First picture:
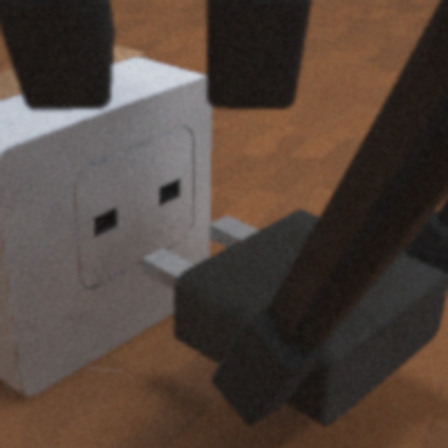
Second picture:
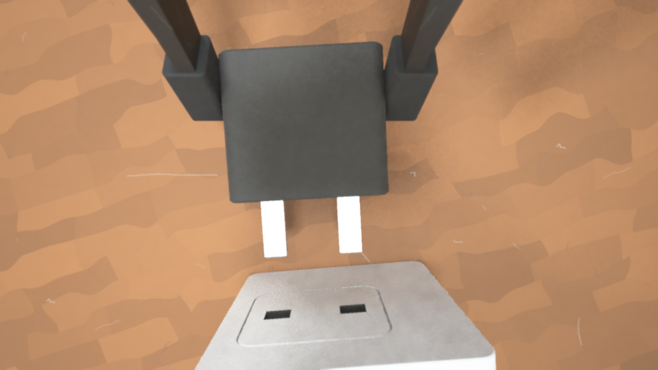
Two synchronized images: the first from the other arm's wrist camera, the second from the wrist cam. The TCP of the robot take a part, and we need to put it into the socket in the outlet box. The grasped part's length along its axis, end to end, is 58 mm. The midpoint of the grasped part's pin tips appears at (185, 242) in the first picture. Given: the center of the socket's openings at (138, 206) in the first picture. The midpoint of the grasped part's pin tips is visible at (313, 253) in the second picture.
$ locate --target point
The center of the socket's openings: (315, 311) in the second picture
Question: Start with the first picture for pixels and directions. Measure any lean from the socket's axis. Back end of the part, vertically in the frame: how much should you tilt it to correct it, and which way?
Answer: 2°, up

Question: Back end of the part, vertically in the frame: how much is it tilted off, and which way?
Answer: 2°, down

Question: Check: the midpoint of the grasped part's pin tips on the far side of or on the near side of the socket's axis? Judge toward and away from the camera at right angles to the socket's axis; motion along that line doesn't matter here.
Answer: far side
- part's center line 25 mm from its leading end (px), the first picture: (267, 284)
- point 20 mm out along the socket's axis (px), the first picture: (199, 232)
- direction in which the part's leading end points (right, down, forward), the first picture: [-0.73, -0.38, 0.57]
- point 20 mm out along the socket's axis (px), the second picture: (309, 245)
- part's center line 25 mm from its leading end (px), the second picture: (308, 170)
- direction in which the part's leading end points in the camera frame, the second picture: [0.06, 1.00, 0.08]
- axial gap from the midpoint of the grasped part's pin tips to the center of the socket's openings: 16.2 mm
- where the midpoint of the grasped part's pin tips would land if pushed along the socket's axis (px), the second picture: (318, 305)
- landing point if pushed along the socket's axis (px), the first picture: (136, 221)
